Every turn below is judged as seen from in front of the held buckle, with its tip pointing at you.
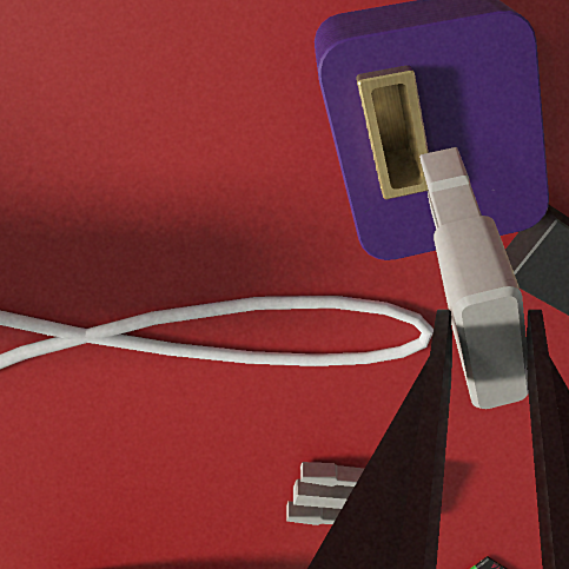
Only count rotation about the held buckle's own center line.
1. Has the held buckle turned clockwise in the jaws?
Yes
